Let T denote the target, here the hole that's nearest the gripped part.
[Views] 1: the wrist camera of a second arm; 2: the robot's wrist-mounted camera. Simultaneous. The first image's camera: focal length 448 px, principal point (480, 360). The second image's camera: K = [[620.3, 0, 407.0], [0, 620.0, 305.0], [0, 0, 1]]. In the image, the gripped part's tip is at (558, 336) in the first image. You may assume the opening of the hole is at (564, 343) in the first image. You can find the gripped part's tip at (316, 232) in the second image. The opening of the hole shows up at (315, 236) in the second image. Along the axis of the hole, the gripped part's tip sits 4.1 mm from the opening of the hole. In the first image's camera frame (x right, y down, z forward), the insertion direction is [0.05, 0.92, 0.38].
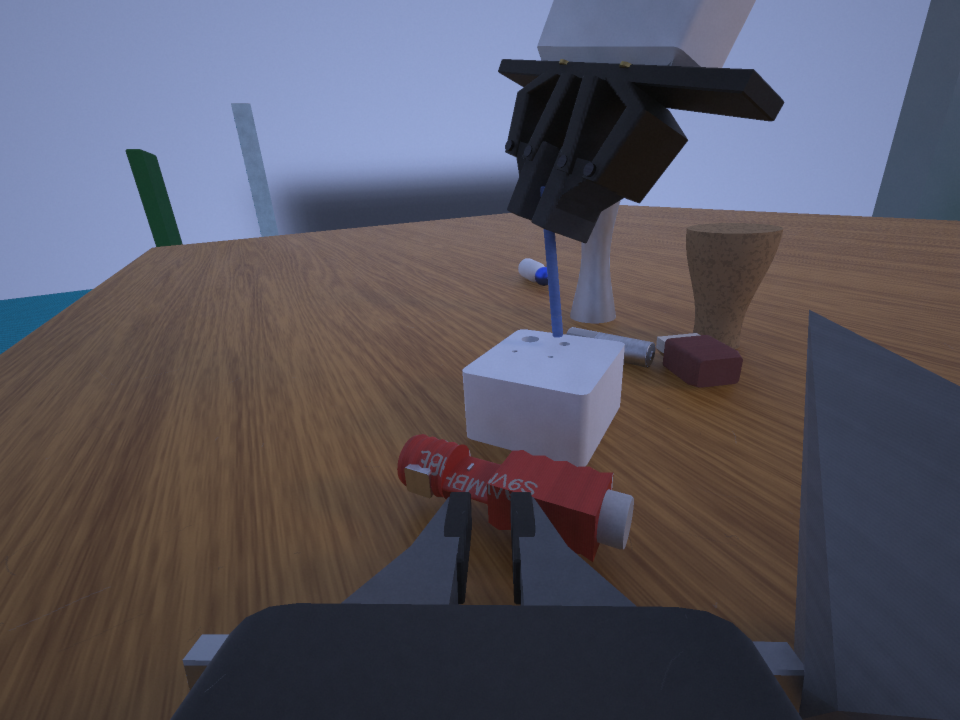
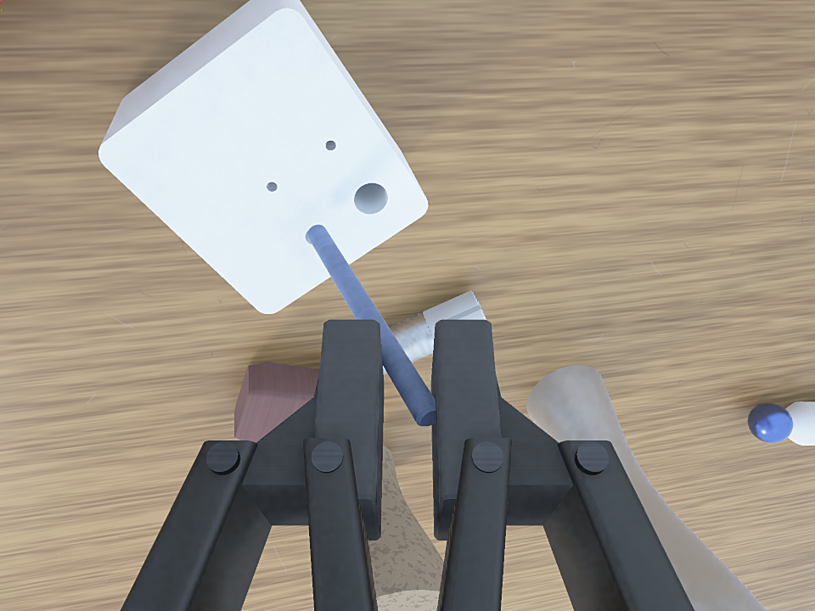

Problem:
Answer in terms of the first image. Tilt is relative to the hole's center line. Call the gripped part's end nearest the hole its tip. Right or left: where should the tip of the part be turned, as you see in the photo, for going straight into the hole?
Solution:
left
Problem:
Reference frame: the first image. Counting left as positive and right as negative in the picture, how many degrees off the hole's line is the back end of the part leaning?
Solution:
6°
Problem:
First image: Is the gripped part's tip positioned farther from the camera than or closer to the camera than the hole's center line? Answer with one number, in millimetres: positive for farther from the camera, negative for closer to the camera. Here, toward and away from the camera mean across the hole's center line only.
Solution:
-2
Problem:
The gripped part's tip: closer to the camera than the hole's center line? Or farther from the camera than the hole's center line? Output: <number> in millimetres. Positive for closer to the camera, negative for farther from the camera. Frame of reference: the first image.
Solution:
2
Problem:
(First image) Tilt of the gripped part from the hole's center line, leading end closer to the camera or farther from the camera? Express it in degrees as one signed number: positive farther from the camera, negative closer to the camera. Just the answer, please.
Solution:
-10
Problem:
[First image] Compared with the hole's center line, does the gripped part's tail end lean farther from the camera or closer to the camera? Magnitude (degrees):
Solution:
10° farther
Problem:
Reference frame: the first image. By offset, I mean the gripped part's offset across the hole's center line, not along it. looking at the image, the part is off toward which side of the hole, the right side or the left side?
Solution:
the left side
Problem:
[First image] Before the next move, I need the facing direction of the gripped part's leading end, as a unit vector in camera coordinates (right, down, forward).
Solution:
[0.12, 0.97, 0.20]
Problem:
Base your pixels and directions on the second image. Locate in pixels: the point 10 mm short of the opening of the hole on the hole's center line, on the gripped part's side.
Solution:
(319, 257)
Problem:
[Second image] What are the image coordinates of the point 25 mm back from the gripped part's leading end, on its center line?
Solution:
(351, 289)
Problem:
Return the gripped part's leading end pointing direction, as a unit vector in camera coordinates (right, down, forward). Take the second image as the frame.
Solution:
[-0.40, -0.57, 0.72]
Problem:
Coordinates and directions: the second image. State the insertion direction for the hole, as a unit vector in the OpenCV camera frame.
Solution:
[-0.21, -0.58, 0.79]
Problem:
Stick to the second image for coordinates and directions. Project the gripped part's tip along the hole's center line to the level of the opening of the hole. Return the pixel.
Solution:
(314, 223)
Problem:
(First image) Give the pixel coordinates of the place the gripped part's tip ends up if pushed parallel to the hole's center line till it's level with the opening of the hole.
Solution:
(557, 345)
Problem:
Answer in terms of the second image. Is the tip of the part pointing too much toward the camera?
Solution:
Yes
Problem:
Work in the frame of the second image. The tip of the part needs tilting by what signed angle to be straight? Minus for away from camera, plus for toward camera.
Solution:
-3°
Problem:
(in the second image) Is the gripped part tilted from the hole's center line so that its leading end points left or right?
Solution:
left
